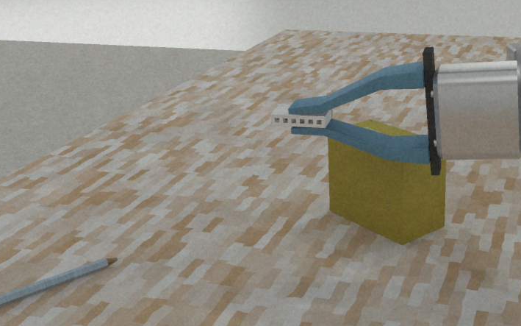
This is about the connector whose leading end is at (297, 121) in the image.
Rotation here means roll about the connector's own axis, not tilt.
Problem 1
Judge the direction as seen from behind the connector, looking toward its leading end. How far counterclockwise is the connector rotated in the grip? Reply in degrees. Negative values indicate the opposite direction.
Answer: 4
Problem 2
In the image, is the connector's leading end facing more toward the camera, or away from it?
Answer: Toward
